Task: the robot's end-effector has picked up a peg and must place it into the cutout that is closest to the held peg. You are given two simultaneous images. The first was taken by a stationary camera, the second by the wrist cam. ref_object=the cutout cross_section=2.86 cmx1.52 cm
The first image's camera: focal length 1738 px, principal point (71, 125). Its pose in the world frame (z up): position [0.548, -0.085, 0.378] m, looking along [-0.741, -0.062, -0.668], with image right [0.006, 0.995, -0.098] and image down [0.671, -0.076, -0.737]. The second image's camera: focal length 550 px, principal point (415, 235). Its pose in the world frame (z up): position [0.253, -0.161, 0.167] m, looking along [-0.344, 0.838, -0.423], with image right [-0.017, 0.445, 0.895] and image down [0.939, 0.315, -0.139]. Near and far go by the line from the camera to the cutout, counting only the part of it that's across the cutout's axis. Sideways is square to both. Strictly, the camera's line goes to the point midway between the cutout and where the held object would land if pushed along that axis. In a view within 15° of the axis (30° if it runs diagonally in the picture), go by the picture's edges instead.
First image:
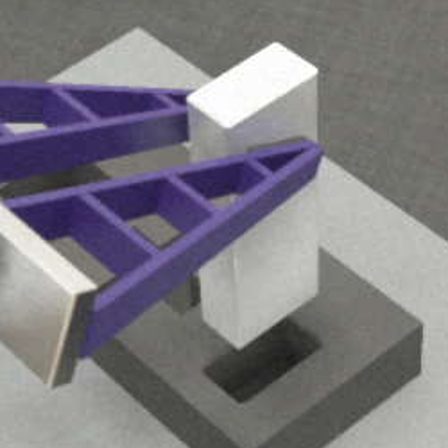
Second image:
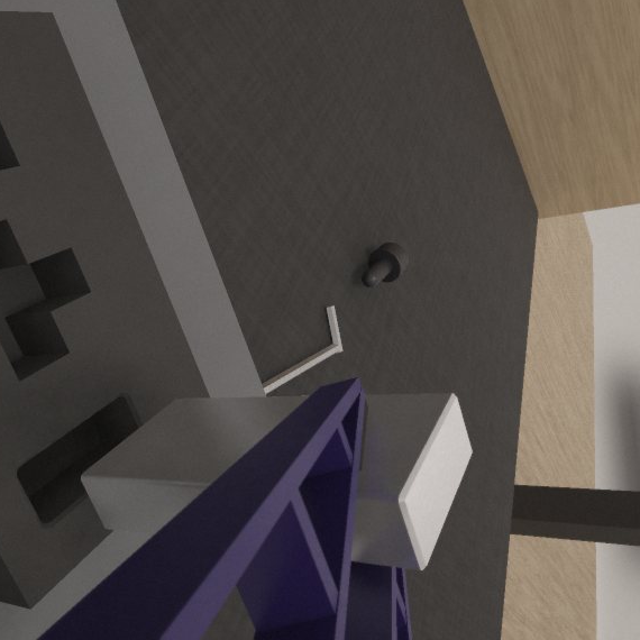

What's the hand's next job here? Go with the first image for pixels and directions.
It's lined up and straight, so guide it straight in.
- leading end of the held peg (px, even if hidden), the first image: (260, 306)
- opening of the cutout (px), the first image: (262, 356)
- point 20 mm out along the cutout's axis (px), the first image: (260, 303)
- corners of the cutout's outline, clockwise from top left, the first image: (200, 369), (282, 310), (323, 343), (240, 403)
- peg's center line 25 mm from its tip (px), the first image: (258, 236)
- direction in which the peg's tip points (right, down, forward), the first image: [0.10, 0.74, 0.67]
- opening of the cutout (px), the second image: (89, 455)
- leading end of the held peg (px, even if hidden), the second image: (143, 458)
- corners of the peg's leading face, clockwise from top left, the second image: (81, 476), (175, 400), (193, 443), (105, 525)
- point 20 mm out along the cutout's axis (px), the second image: (146, 458)
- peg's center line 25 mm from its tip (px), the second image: (226, 462)
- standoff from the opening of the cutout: 18.9 mm
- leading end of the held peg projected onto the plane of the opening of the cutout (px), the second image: (89, 455)
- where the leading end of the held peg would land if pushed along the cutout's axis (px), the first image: (262, 356)
